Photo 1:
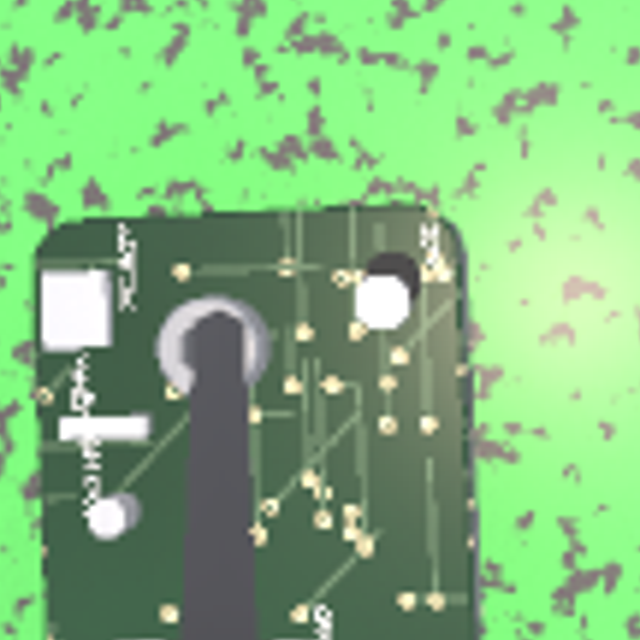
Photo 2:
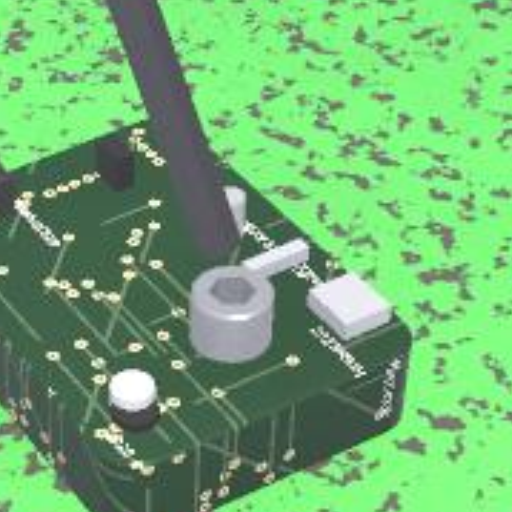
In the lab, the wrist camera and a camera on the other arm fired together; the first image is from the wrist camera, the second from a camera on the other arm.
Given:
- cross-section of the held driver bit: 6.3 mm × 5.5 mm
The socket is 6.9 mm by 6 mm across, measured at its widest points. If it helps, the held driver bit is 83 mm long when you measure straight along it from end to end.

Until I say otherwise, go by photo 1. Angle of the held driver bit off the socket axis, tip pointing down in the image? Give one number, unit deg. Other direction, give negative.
-19

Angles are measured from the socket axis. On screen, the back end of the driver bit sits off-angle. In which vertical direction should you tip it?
Up

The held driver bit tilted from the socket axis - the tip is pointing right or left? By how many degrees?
Left, 11 degrees

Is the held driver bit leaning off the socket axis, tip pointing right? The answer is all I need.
No

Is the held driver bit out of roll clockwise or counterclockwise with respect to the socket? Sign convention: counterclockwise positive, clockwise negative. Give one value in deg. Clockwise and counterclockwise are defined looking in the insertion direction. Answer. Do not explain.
-4

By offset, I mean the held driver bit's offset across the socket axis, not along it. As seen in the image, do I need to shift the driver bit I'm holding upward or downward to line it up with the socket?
downward
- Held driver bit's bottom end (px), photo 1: (219, 333)
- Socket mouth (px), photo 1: (206, 348)
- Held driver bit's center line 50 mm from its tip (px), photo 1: (219, 544)
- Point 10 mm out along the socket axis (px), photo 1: (188, 351)
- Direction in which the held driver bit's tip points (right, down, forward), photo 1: [0.00, -0.32, 0.95]
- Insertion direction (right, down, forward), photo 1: [0.19, 0.01, 0.98]
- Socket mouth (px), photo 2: (232, 290)
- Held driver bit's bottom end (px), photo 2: (221, 250)
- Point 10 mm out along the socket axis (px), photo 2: (235, 236)
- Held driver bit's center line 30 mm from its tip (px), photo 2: (152, 59)
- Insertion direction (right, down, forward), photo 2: [0.09, 0.73, 0.68]
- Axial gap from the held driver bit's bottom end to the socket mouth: 10.3 mm
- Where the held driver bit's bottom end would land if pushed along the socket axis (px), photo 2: (218, 306)
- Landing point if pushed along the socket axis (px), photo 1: (237, 331)

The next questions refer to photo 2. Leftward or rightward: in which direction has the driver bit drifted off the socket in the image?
Leftward

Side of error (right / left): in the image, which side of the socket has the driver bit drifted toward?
Left
